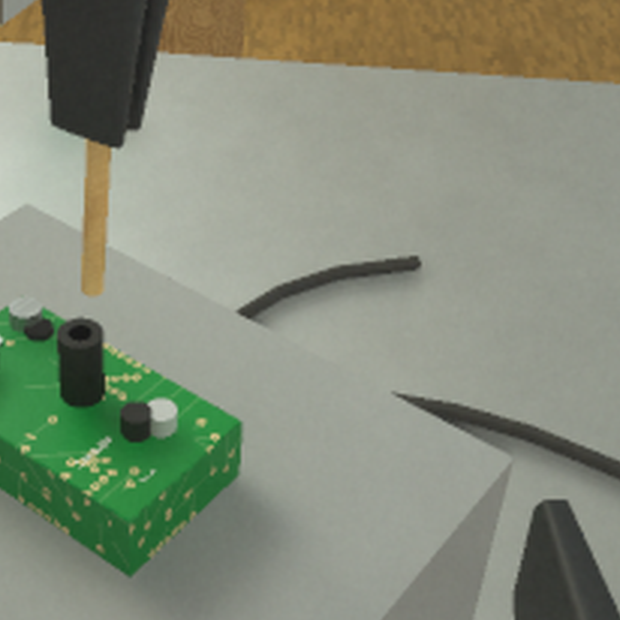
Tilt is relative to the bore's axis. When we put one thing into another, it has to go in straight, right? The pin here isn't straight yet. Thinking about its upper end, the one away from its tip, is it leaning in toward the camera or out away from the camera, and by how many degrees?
In toward the camera, 3 degrees.
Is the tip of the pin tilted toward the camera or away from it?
away
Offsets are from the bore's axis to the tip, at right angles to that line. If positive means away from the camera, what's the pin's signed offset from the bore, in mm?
+4.3 mm
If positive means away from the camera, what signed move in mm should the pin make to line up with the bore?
-4.3 mm
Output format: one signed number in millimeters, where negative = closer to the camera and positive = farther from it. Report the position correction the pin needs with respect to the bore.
-4.3
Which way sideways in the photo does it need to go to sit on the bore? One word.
left
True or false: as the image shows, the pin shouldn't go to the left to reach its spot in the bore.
False
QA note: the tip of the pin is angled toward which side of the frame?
Left
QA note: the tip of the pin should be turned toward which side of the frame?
Right
